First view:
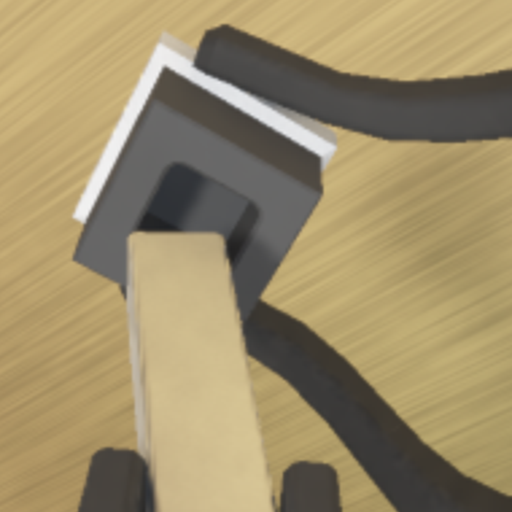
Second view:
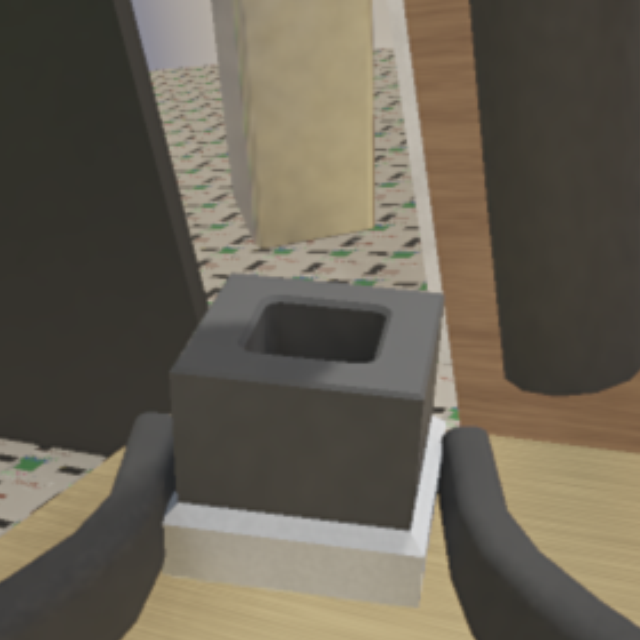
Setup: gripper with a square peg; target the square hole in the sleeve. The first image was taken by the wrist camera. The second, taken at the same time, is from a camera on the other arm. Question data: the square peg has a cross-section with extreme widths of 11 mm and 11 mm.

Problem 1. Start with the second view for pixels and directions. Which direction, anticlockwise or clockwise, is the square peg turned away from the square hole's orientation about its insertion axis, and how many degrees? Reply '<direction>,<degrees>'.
anticlockwise,25
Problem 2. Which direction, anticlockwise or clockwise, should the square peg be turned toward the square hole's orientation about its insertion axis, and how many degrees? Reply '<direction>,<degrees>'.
clockwise,25
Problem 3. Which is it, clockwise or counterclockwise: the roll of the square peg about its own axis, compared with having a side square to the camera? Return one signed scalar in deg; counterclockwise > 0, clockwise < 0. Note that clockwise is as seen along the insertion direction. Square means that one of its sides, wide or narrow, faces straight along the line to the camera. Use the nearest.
13
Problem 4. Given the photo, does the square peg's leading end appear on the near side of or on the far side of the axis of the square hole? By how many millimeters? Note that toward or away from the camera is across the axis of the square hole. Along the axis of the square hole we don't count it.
1.2 mm to the far side
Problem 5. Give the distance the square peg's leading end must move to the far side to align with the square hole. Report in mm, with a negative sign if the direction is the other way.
-1.2
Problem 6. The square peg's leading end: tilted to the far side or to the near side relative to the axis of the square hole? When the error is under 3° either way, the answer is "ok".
Far side
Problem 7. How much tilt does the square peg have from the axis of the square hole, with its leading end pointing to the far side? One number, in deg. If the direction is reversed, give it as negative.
10
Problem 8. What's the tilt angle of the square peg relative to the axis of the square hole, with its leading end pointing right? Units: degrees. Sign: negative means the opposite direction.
4
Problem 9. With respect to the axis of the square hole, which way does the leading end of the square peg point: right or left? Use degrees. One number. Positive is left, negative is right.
-4
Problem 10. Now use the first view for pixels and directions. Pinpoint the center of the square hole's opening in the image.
(195, 229)
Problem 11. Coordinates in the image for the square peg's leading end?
(175, 274)
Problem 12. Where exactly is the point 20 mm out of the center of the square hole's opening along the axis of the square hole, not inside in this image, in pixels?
(183, 298)
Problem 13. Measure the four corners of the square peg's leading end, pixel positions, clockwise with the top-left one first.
(127, 230), (225, 232), (219, 315), (126, 315)
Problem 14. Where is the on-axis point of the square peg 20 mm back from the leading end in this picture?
(188, 374)
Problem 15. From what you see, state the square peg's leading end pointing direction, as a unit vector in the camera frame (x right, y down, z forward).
[-0.13, -0.68, 0.72]
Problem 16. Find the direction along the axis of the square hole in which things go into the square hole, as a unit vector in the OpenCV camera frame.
[0.01, -0.59, 0.81]
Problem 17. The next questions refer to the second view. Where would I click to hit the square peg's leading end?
(302, 211)
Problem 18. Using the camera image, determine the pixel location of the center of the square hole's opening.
(317, 327)
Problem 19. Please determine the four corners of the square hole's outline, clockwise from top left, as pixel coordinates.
(268, 295), (388, 307), (372, 362), (240, 348)
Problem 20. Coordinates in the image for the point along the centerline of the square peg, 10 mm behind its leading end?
(295, 103)
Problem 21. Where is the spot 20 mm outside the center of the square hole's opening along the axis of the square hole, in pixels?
(323, 110)
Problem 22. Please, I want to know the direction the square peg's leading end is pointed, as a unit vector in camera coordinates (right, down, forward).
[0.04, 0.69, 0.73]
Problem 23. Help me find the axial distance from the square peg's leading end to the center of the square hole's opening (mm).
10.9
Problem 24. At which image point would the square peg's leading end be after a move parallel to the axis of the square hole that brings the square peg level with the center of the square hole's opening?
(300, 321)
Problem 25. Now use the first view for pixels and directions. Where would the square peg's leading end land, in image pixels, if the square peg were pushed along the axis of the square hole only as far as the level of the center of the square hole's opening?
(181, 238)
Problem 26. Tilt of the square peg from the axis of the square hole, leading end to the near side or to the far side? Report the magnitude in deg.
6° to the near side
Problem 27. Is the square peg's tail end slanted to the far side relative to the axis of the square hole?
Yes
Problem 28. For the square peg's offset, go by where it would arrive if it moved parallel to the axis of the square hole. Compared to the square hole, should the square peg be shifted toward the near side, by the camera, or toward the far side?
Toward the near side, 1.5 mm.
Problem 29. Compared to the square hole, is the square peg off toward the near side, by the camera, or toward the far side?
Toward the far side, 1.5 mm.
